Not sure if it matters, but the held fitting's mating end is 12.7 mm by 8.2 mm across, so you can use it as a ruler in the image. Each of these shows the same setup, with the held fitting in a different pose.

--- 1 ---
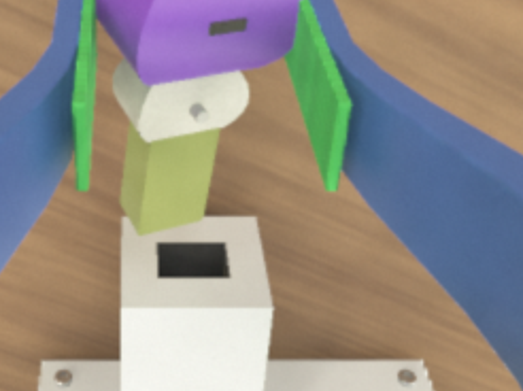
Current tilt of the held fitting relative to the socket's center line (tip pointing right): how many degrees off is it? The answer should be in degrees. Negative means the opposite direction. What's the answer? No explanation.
-6

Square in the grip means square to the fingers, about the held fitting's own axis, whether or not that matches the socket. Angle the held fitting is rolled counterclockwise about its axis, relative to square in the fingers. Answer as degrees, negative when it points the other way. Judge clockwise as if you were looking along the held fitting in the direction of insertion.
23

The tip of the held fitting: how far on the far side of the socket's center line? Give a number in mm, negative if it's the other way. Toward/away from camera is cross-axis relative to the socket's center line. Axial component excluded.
-0.6

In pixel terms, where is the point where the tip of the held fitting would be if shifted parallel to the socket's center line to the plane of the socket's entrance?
[159, 260]

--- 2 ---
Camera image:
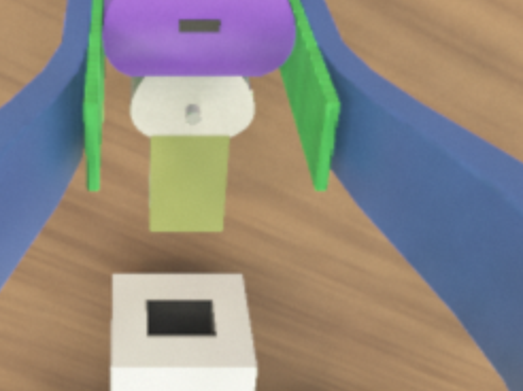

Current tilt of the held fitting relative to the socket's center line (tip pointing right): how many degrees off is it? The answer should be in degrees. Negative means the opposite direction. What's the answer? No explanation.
0

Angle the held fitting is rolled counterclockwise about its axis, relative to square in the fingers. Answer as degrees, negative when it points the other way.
0

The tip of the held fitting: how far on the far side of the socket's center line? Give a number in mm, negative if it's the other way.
0.0

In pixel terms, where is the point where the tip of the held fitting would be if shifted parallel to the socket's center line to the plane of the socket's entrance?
[180, 317]

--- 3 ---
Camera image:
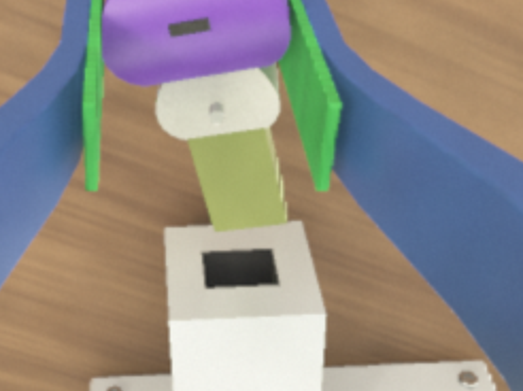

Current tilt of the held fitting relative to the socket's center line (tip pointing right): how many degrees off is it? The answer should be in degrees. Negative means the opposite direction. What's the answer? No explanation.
11

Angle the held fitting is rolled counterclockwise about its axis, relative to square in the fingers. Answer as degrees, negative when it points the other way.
-6

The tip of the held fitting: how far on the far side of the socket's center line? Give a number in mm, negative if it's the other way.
2.4

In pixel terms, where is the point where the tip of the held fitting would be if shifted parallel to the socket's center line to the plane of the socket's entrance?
[250, 258]

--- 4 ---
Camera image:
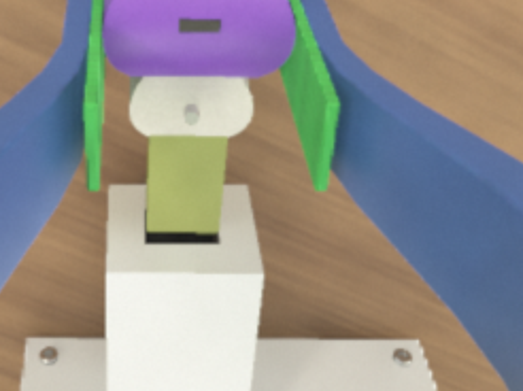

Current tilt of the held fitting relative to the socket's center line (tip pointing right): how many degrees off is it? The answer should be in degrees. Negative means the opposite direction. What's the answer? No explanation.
0

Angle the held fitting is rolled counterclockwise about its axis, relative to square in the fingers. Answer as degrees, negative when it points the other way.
0

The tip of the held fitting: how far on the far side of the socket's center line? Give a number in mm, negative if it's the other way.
-0.1

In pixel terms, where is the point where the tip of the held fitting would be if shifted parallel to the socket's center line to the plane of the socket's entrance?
[181, 226]

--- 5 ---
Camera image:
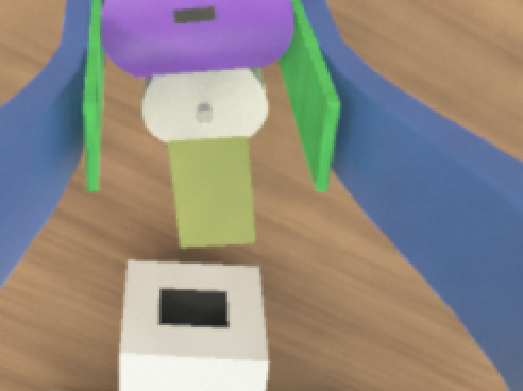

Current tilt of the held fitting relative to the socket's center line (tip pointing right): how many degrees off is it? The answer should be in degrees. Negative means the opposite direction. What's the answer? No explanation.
8

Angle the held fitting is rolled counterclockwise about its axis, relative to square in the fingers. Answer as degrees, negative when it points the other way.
-4

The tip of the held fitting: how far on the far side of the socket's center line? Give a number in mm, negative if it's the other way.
-3.0

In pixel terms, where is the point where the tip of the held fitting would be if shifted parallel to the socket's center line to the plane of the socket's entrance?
[210, 322]

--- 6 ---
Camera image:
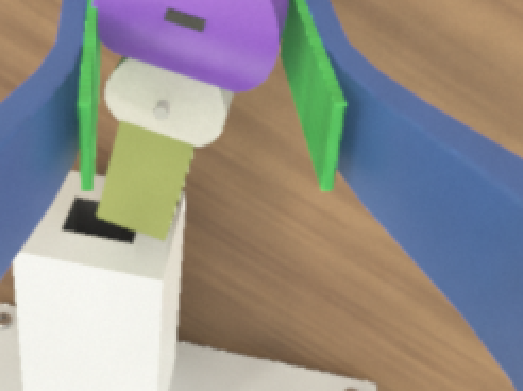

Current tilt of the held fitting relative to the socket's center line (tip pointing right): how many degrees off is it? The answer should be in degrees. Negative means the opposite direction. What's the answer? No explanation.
-11

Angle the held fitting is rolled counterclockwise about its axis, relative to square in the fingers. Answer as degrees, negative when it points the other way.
-16

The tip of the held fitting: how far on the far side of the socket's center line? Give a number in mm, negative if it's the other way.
-2.0

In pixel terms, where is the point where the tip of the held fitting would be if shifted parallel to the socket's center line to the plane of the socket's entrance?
[136, 228]

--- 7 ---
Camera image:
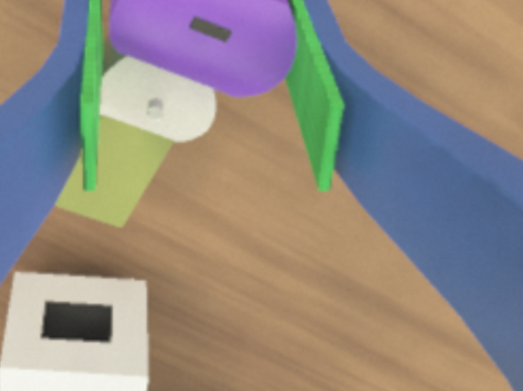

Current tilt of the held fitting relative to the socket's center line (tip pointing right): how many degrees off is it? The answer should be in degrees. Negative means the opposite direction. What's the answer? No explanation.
-19

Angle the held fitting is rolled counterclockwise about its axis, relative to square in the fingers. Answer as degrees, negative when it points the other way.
0

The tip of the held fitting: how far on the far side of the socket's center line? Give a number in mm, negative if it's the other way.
2.7

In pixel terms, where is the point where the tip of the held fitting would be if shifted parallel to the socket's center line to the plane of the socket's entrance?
[79, 310]

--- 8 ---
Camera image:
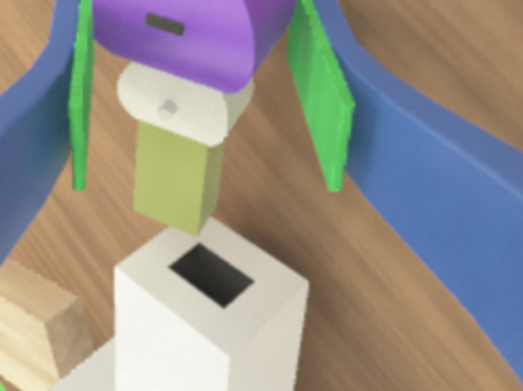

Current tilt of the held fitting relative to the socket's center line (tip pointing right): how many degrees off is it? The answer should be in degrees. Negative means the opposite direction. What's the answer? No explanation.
-2

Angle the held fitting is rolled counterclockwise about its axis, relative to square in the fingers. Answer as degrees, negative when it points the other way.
-29

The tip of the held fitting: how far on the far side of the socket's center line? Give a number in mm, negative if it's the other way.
6.0

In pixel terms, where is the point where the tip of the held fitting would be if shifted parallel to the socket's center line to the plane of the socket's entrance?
[173, 246]
